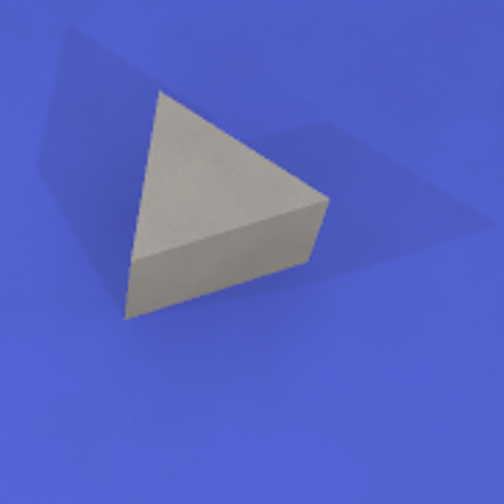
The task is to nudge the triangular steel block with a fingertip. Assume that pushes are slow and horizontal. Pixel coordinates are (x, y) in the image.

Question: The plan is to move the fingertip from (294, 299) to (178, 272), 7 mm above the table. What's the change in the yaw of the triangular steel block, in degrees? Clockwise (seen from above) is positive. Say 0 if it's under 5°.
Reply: 19
